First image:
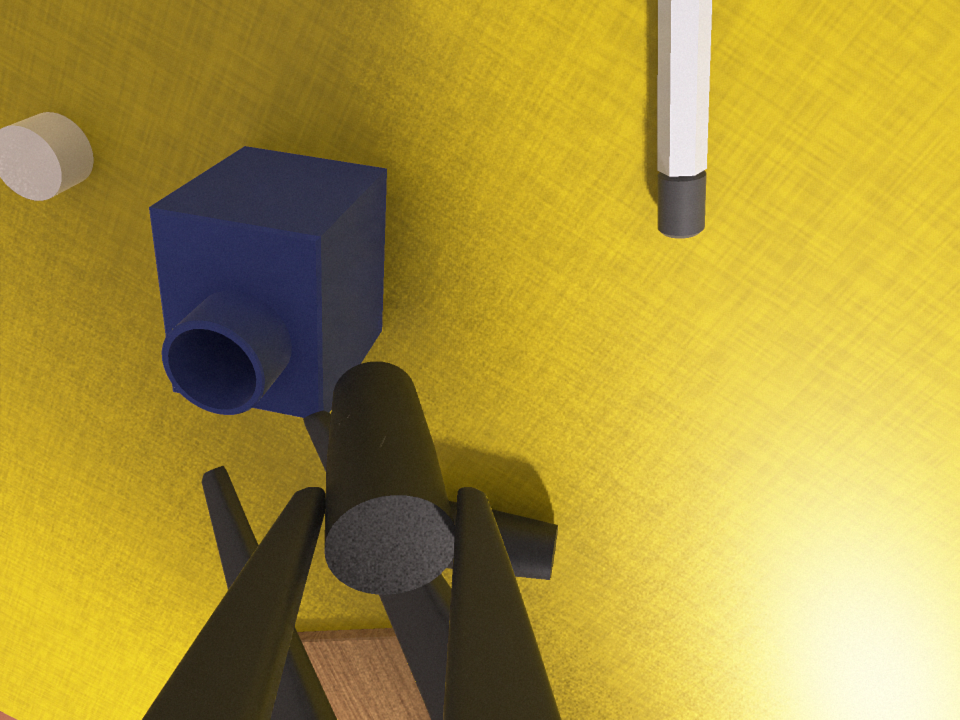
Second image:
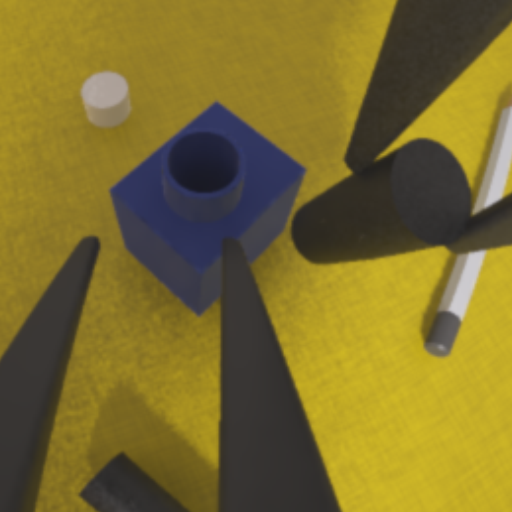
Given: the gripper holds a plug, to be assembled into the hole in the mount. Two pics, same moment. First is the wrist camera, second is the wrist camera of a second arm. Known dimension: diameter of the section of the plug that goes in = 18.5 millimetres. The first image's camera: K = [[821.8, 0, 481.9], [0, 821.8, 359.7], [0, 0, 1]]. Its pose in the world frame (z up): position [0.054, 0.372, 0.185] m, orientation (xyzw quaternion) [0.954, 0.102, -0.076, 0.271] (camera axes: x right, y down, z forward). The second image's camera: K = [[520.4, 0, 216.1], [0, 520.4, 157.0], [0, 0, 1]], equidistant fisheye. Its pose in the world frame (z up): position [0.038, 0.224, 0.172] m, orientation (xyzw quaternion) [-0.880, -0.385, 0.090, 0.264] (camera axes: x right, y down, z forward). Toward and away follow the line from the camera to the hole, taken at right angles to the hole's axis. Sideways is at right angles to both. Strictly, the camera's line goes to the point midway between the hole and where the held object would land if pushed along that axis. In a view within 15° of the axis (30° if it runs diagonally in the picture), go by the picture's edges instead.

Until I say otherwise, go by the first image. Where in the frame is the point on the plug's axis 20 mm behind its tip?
(382, 461)

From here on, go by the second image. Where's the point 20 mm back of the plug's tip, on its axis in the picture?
(367, 215)

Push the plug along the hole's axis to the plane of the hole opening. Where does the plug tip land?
(317, 237)

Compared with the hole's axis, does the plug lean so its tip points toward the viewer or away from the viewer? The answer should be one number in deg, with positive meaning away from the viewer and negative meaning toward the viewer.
9

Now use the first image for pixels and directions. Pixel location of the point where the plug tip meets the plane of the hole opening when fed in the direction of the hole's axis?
(379, 388)

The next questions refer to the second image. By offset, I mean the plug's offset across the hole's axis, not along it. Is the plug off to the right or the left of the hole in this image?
The right

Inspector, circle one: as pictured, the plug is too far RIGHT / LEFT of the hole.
Right

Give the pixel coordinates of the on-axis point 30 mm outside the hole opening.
(207, 86)

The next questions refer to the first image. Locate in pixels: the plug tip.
(374, 396)

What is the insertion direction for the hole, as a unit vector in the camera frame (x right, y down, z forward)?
[0.20, -0.50, 0.84]

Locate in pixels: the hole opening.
(212, 370)

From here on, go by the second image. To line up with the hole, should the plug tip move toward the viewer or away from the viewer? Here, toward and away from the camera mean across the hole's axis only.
Away

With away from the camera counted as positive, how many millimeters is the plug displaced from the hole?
-13.4 mm

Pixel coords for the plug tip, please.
(319, 232)

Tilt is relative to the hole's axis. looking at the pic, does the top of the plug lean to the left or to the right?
right

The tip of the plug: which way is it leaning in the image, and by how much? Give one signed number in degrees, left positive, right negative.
20°

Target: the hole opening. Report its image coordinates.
(203, 161)
